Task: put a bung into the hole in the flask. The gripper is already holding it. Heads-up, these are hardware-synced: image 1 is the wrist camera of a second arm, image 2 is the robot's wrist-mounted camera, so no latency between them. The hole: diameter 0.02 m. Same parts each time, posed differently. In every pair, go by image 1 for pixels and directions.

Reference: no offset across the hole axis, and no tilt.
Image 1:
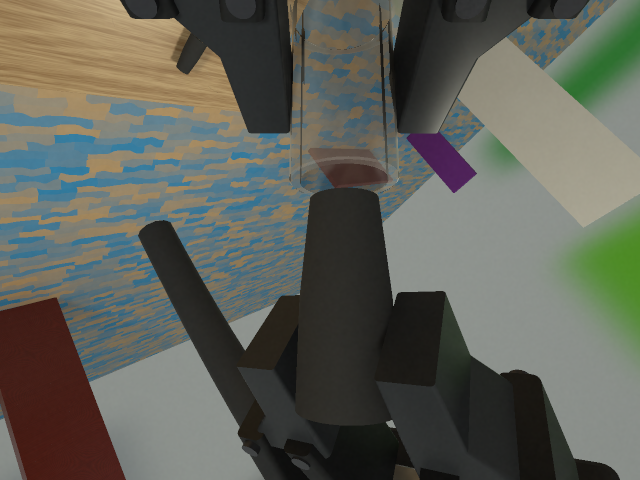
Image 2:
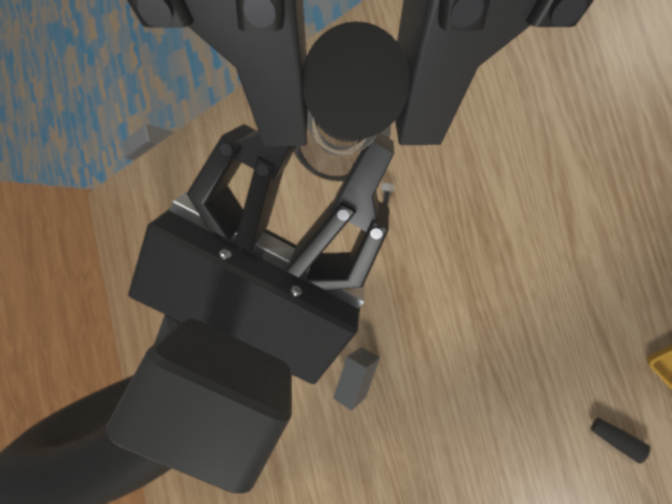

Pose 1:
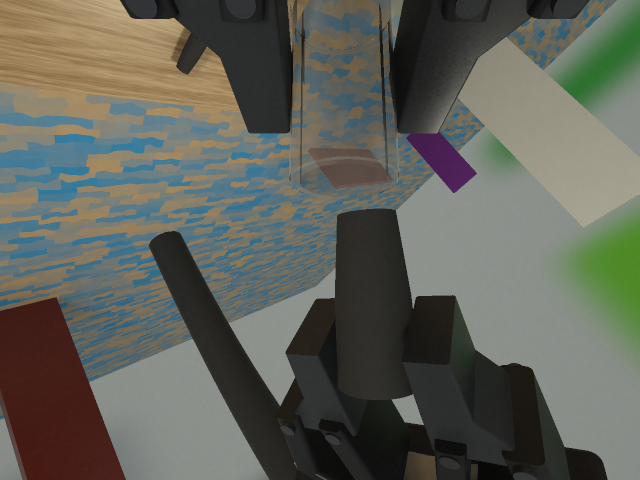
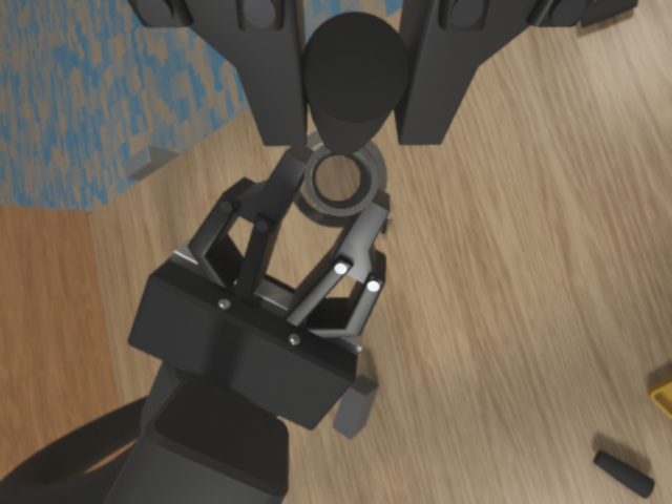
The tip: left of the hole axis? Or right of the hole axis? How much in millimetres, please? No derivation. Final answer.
right, 5.2 mm

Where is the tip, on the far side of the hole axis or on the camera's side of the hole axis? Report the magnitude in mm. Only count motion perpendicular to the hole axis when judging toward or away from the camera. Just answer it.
far side, 13.8 mm

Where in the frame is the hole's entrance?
[343, 182]

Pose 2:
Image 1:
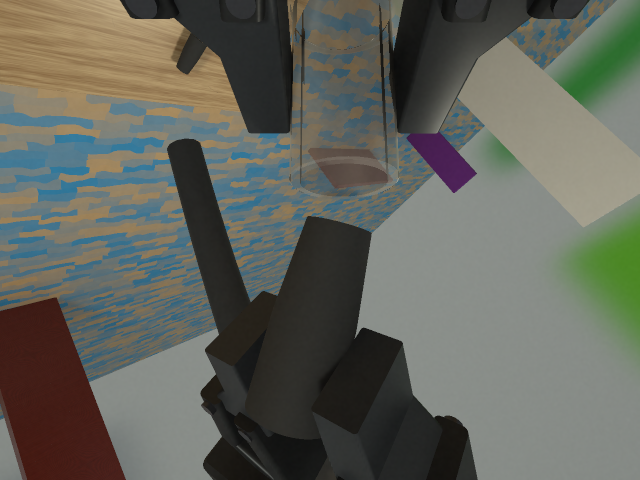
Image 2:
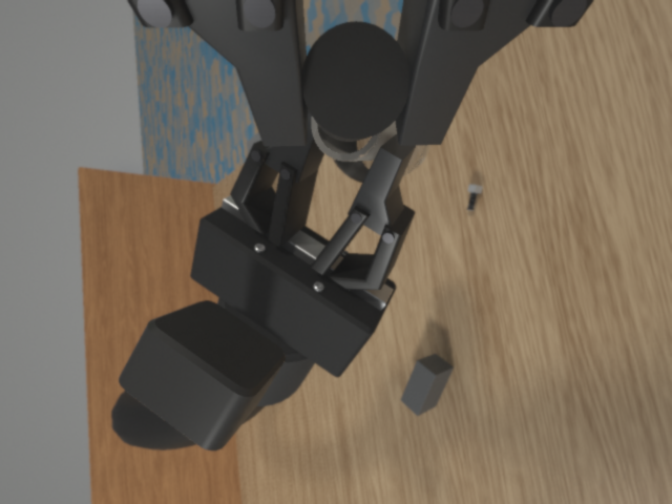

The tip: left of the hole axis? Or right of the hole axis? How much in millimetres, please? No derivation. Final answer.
left, 1.2 mm

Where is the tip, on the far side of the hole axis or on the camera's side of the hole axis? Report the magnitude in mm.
far side, 3.1 mm

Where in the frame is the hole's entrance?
[343, 182]

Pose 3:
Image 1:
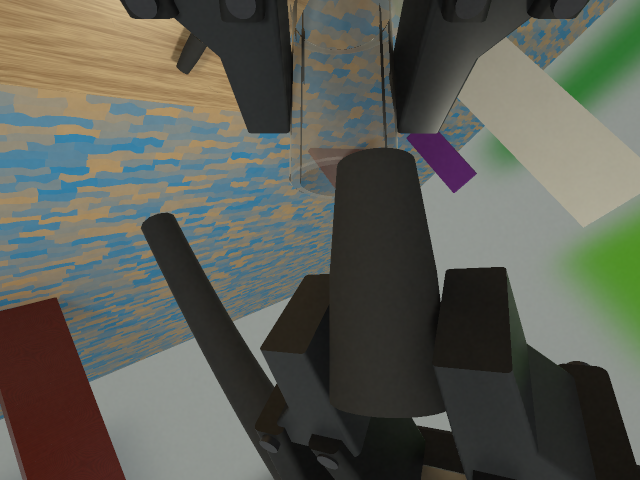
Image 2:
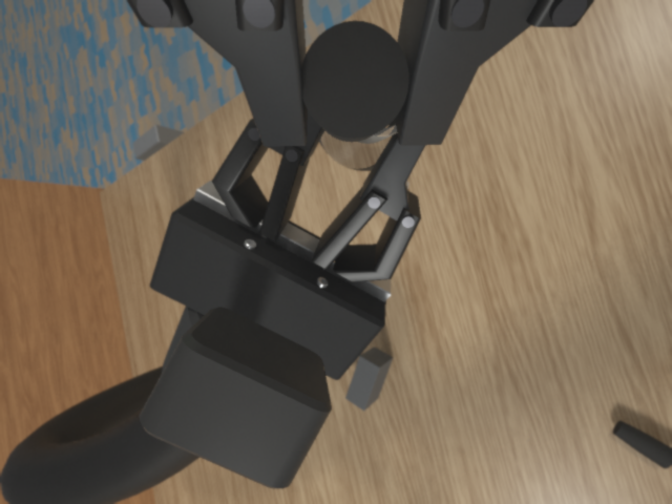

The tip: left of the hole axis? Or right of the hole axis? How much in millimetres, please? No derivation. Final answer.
right, 6.7 mm

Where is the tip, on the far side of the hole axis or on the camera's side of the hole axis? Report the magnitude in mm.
camera's side, 8.8 mm

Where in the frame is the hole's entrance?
[343, 182]

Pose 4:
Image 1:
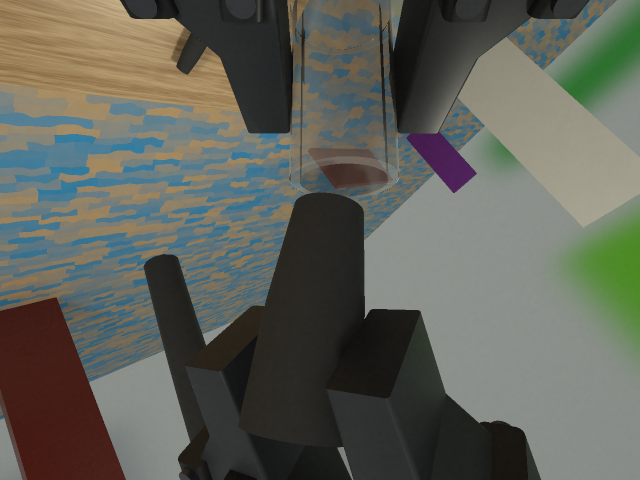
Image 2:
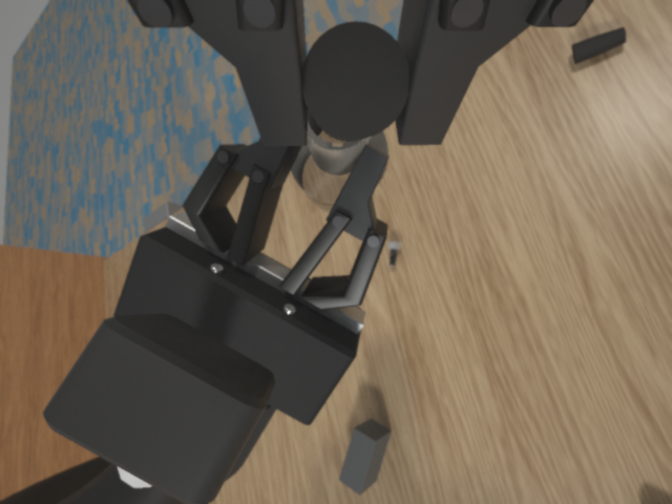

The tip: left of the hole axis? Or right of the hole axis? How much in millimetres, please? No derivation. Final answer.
left, 3.4 mm

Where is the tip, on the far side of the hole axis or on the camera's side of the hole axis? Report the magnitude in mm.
camera's side, 1.0 mm

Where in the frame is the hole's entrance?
[343, 182]

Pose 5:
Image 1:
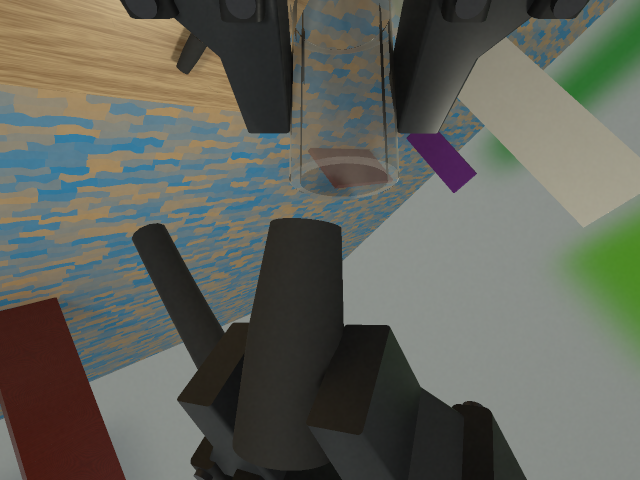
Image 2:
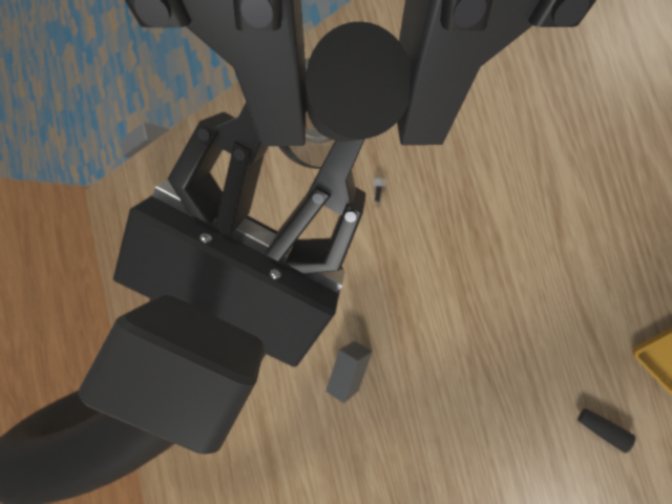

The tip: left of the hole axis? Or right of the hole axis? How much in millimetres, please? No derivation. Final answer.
left, 8.4 mm

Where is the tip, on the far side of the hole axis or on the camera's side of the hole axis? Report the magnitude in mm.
camera's side, 1.9 mm

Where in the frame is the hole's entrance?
[343, 182]
